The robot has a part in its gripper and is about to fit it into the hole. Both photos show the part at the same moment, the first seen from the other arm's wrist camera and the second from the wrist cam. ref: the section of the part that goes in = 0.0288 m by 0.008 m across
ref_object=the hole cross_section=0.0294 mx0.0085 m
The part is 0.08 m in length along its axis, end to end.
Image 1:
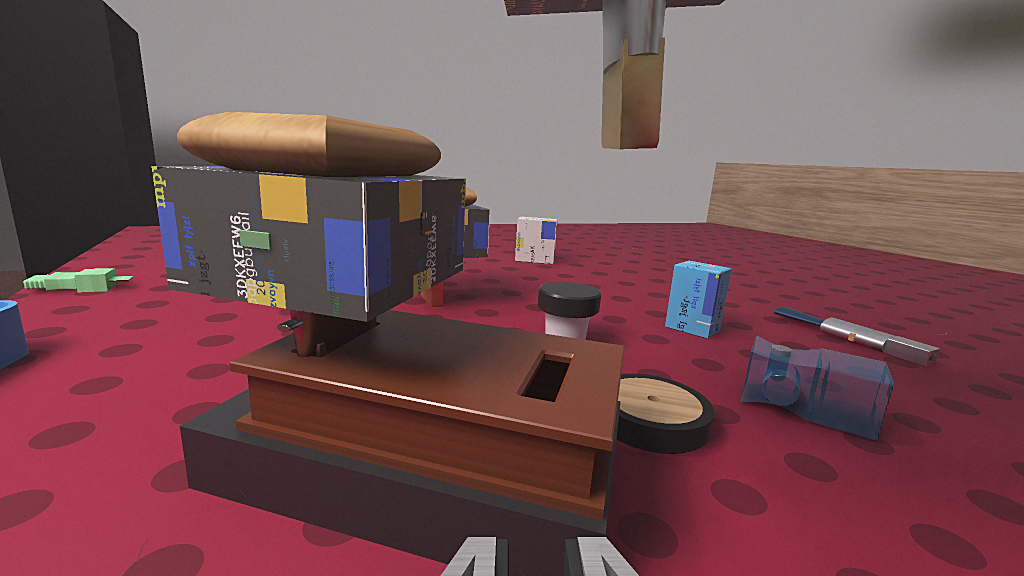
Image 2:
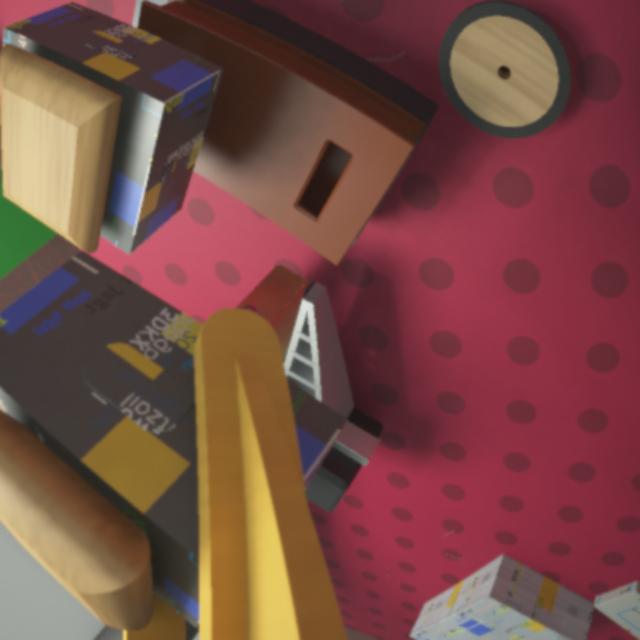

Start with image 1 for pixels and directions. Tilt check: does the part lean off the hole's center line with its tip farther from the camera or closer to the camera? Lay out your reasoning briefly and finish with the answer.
Tip at (626, 148)
20 mm back along its center line: (629, 54)
If it were straight, that would be at (637, 55)
The difference has a component of 1.2 px closer to the camera
At about 1.1 px/mm, that's 1.2 / 1.1 = 1.1 mm
Its tail end leans asin(1.1 / 20) = 3° that way, so its tip points farther from the camera
Final answer: farther
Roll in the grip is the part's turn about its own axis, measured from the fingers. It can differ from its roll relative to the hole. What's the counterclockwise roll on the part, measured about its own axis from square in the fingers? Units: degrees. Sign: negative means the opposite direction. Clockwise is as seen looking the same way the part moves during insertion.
13
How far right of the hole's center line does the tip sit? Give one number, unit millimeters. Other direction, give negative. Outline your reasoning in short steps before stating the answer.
Tip at (626, 148), hole at (549, 372)
Gap along the axis ≈ 59.4 mm
Pushed straight in, it lands at (599, 377)
Its miss has a component of 50.4 px right
Scale that way ≈ 3.73 px/mm
Offset = 50.4 / 3.73 = 13.5 mm
Final answer: 13.5
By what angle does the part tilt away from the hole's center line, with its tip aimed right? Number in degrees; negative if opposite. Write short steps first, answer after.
Tip at (626, 148)
20 mm back along its center line: (629, 54)
If it were straight, that would be at (637, 55)
The difference has a component of 7.7 px left
At about 4.57 px/mm, that's 7.7 / 4.57 = 1.7 mm
Its tail end leans asin(1.7 / 20) = 5° that way, so its tip points right
Final answer: 5
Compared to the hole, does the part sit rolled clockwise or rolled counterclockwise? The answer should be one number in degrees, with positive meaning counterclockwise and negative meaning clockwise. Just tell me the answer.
13
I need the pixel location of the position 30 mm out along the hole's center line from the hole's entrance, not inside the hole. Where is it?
(558, 264)
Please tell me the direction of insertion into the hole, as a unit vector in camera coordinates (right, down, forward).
[-0.06, 0.96, 0.26]
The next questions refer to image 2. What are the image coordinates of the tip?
(284, 311)
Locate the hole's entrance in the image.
(322, 182)
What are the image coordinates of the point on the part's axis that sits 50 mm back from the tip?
(148, 458)
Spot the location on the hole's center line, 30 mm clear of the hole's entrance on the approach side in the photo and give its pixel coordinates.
(285, 227)
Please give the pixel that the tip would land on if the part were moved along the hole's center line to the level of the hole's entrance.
(359, 200)
